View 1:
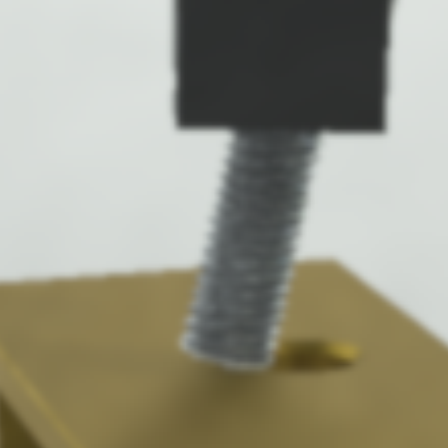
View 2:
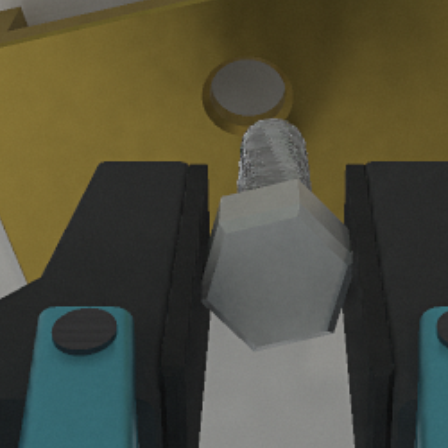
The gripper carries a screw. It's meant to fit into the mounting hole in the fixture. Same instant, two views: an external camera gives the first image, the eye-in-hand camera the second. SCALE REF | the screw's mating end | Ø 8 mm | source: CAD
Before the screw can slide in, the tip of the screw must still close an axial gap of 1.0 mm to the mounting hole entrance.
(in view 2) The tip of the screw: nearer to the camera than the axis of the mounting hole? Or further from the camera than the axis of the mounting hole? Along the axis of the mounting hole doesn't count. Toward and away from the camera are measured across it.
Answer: Further
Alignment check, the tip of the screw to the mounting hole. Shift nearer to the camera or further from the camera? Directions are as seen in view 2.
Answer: Nearer
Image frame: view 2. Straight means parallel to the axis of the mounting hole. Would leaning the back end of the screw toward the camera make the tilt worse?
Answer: Yes
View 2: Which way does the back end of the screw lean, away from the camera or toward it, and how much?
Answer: Toward the camera, 13 degrees.
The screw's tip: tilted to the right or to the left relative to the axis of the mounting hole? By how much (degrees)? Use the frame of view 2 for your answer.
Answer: 0°
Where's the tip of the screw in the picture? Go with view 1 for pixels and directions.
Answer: (226, 355)
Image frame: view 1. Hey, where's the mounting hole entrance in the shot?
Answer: (302, 356)
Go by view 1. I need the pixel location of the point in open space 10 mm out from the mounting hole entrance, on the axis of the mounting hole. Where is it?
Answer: (301, 241)
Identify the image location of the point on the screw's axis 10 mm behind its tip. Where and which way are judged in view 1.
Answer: (252, 242)
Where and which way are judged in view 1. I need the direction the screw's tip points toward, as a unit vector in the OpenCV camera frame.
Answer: [-0.24, 0.95, 0.18]
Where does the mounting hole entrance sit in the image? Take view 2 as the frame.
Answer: (247, 97)
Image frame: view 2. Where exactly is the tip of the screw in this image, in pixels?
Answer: (273, 148)
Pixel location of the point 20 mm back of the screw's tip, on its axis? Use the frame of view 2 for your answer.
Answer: (275, 212)
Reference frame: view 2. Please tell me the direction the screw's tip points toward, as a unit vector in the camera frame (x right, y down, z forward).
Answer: [-0.01, -0.19, 0.98]
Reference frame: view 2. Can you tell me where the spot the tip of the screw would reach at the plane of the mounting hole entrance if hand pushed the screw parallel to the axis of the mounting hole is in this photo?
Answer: (273, 144)
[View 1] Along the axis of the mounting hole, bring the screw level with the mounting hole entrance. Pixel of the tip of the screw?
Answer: (226, 367)
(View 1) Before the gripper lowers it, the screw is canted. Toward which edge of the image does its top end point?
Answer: Right
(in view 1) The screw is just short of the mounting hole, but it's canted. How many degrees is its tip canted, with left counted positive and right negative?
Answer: +13°
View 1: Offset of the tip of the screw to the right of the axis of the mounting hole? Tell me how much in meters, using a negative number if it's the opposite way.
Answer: -0.006
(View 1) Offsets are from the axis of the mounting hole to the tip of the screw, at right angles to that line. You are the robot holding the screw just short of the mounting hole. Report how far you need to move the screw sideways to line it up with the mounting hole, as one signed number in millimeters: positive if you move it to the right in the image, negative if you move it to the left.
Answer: +6 mm
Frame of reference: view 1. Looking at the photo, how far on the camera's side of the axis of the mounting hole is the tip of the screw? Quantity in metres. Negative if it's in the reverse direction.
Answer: 0.003
